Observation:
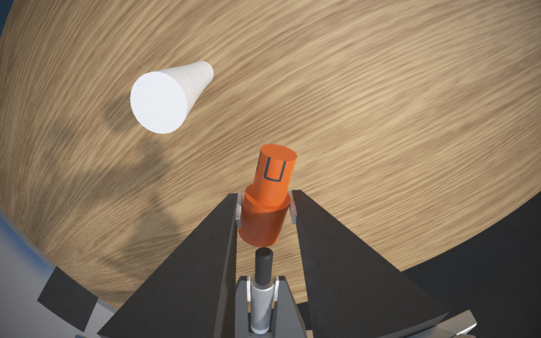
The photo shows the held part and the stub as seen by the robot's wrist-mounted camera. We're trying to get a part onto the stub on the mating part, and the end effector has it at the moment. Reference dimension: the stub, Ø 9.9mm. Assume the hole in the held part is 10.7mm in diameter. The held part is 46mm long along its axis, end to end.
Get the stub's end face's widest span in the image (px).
13 px

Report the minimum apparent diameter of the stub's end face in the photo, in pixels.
9 px

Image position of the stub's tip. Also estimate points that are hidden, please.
(264, 251)

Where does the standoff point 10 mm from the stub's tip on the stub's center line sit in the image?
(265, 239)

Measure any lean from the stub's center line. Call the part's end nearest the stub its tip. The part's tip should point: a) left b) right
b

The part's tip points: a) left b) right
a

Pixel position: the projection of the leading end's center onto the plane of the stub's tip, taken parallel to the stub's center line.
(257, 248)

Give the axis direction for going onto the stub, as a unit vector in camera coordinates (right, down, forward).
[-0.06, 0.87, 0.48]

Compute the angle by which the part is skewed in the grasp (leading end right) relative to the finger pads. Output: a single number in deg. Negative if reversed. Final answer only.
-14

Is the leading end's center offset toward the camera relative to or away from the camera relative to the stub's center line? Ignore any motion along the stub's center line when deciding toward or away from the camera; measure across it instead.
Away

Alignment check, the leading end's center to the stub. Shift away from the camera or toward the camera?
Toward

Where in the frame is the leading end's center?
(258, 232)

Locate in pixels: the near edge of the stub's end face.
(264, 256)

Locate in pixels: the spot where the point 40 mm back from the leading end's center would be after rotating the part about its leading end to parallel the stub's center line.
(261, 163)
